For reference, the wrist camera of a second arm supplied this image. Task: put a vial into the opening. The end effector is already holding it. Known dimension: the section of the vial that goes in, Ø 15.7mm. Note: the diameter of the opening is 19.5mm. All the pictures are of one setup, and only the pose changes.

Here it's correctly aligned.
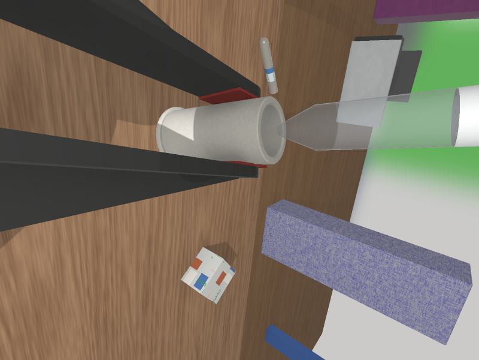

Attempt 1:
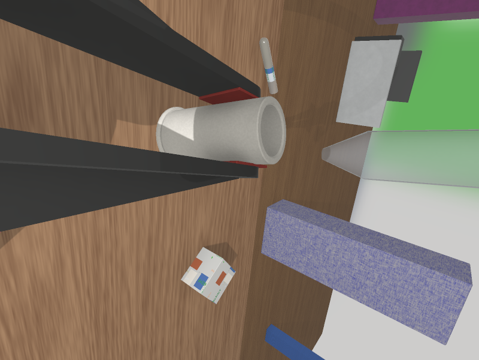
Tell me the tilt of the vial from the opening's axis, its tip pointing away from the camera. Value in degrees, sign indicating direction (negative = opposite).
1.0
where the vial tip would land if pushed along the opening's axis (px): [275, 154]
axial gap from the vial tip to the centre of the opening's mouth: 18 mm

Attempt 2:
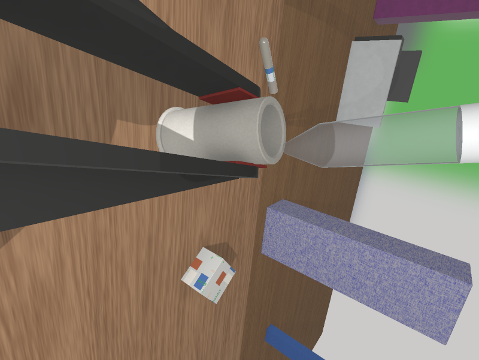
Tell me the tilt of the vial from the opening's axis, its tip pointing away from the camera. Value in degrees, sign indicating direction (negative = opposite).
1.7
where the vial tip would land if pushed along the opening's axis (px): [276, 148]
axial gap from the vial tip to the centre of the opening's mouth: 3 mm

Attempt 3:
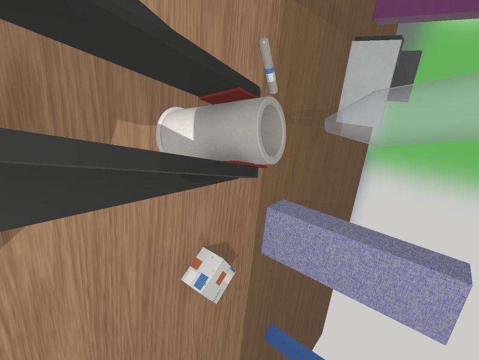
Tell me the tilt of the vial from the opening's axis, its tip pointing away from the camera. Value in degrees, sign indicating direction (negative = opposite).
-1.5
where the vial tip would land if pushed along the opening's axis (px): [264, 129]
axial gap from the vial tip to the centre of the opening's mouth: 22 mm

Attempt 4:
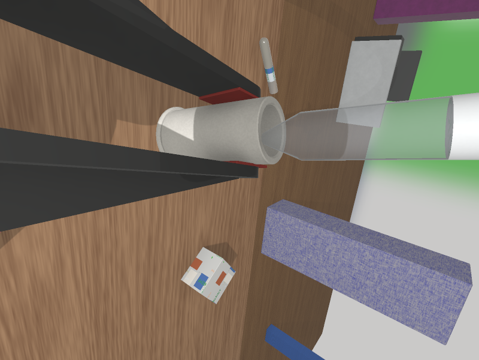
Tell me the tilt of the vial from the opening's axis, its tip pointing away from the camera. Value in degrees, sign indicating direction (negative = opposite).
0.0
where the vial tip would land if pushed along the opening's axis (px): [263, 138]
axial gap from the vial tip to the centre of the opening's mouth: 0 mm

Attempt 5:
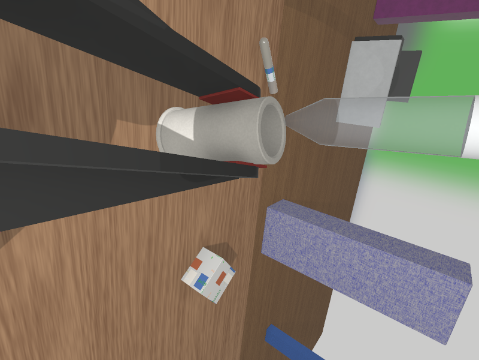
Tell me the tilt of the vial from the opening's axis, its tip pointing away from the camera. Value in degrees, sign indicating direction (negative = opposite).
5.5
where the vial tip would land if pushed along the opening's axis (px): [274, 121]
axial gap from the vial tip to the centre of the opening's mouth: 5 mm

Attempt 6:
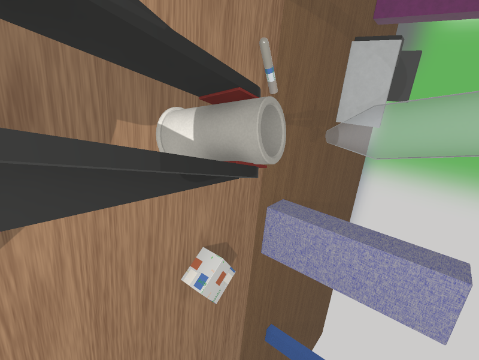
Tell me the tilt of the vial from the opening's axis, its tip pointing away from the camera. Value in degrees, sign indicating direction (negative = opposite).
3.9
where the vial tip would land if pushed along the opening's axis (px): [268, 139]
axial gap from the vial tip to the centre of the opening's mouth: 21 mm

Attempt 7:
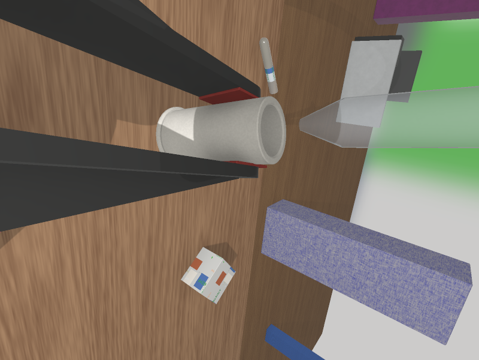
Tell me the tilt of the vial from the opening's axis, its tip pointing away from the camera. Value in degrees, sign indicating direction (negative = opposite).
-1.9
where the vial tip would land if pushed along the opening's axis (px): [269, 127]
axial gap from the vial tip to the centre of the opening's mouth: 12 mm
